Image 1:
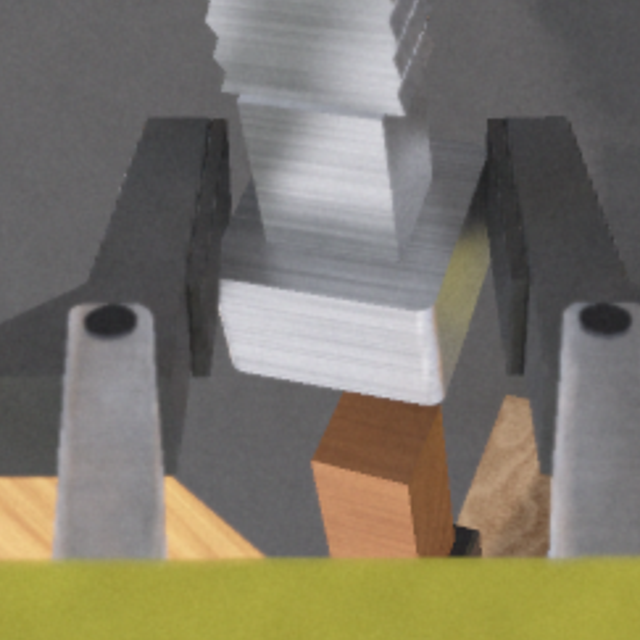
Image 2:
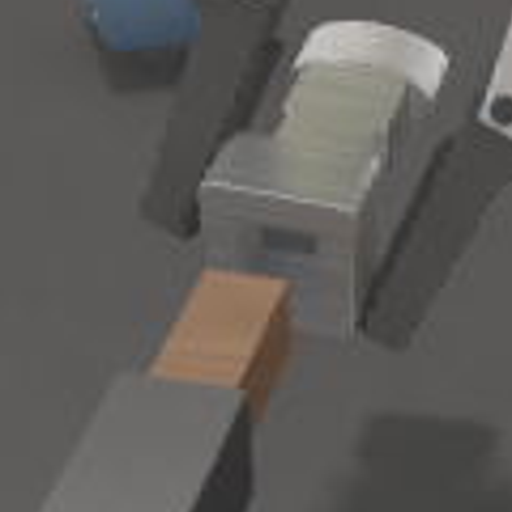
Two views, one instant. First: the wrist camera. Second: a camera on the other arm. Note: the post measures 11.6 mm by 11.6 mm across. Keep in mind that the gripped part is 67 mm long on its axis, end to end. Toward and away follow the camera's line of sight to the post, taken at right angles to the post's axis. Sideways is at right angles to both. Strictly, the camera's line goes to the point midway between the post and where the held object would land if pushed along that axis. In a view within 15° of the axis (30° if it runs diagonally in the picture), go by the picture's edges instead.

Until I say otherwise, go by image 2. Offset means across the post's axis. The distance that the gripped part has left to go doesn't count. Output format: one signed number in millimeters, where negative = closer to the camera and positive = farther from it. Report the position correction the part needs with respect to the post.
-3.7
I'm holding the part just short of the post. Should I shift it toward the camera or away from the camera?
I should shift it toward the camera.
